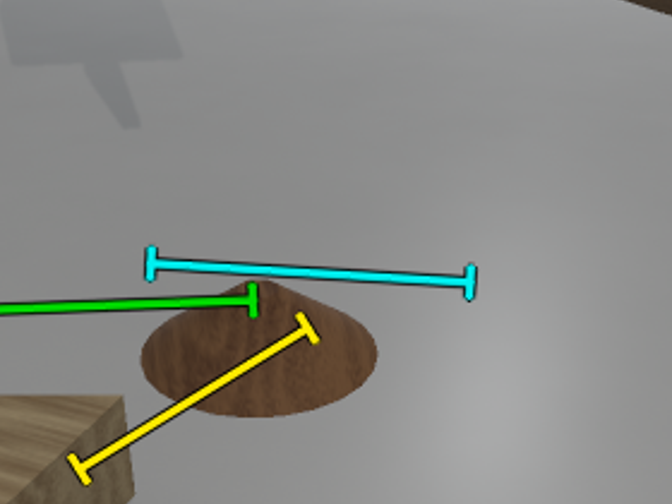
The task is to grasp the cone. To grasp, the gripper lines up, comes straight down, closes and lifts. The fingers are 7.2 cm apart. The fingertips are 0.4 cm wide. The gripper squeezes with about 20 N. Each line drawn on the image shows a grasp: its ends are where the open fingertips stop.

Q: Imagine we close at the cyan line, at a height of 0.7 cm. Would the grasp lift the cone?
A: No
